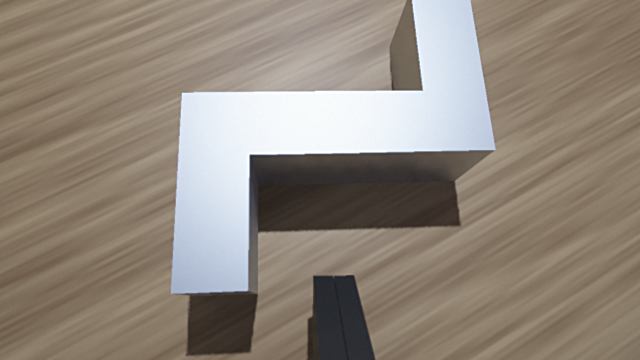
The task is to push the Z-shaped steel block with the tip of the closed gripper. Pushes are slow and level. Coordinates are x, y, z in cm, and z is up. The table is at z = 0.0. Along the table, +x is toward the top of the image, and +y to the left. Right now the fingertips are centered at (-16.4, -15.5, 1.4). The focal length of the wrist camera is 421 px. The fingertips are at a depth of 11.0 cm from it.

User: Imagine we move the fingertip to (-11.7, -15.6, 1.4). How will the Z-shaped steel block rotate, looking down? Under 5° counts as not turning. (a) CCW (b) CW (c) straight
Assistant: c

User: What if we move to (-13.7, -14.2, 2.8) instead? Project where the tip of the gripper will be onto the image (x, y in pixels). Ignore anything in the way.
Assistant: (285, 187)
